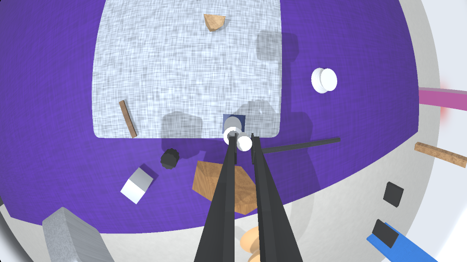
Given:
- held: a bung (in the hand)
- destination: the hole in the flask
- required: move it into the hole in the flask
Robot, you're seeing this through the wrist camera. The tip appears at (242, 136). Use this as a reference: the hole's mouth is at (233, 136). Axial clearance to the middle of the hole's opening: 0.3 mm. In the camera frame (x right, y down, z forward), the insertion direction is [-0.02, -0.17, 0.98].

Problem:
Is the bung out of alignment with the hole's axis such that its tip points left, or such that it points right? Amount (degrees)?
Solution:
1.6° right
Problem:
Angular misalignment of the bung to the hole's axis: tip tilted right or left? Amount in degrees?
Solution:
1.6° right
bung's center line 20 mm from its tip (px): (243, 140)
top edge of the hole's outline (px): (233, 130)
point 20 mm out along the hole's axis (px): (233, 141)
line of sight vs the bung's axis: 10.3°
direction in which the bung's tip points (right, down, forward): [0.00, -0.14, 0.99]
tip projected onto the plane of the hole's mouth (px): (242, 136)
